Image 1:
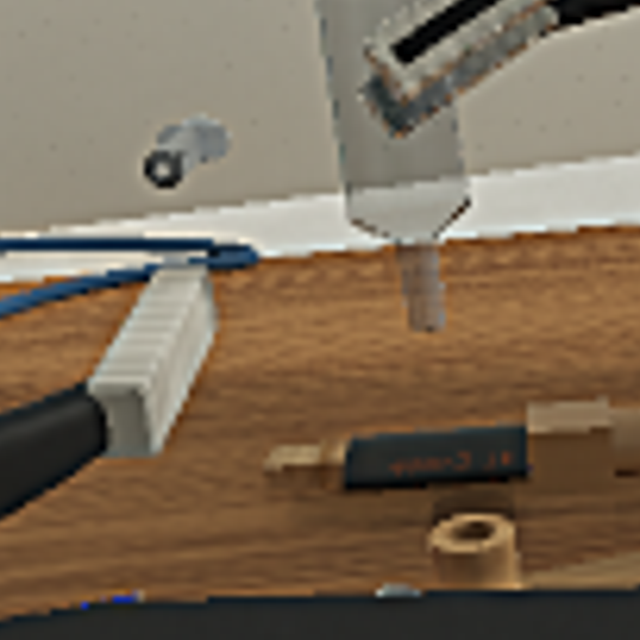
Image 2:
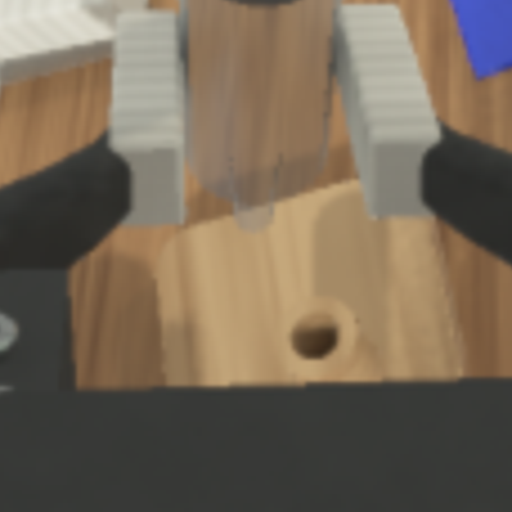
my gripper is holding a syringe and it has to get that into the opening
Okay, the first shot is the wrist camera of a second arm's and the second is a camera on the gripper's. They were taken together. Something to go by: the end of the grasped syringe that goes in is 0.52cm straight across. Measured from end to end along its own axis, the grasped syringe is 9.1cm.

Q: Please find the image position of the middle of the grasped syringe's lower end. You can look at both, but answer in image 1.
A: [428, 331]
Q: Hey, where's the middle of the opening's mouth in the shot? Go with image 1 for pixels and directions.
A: [471, 532]
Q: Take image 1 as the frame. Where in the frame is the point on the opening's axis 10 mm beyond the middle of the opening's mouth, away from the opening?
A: [463, 456]
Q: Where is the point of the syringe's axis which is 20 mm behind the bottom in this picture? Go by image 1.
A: [403, 167]
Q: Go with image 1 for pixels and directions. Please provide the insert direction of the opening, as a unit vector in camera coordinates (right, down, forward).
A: [0.08, 0.96, 0.26]
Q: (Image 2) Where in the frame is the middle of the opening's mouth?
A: [314, 335]
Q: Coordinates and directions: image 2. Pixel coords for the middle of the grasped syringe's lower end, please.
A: [253, 215]
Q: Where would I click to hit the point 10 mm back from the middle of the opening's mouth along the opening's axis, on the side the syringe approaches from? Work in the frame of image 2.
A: [288, 300]
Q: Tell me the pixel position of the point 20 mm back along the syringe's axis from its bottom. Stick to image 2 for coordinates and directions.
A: [256, 111]
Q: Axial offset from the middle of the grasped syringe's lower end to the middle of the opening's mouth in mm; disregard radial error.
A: 26 mm
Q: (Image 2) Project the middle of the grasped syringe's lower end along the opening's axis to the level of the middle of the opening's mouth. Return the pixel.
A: [326, 313]
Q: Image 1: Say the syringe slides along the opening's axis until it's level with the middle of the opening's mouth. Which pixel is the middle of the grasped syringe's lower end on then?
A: [449, 530]
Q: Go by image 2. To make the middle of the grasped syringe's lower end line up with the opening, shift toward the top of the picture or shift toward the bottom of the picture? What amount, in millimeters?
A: down, 3 mm
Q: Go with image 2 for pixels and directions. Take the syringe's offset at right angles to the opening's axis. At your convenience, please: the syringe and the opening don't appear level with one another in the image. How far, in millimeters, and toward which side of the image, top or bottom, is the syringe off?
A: Toward the top, 3 mm
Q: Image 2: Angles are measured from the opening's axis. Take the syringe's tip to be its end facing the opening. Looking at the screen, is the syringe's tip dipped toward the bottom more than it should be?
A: Yes
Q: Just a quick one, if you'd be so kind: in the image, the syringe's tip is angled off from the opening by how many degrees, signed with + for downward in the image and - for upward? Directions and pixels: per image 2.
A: +1.6°
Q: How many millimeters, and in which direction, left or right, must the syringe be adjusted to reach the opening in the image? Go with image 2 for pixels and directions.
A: 2 mm, left
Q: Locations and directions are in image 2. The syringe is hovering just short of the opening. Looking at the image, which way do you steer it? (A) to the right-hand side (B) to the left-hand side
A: B
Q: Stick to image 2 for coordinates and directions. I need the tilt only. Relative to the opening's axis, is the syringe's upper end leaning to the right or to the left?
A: right
